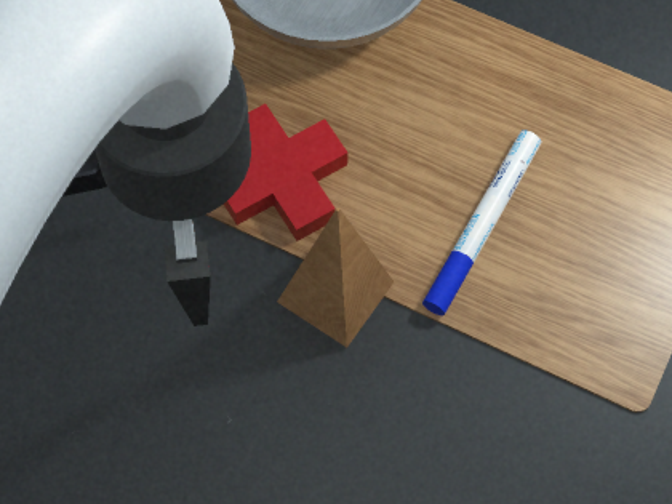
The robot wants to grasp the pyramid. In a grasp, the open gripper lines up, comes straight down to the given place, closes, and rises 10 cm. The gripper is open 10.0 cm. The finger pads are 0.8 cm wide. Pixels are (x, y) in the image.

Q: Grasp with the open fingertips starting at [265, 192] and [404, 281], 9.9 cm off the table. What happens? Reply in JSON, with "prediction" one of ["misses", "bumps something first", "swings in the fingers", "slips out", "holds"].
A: {"prediction": "holds"}
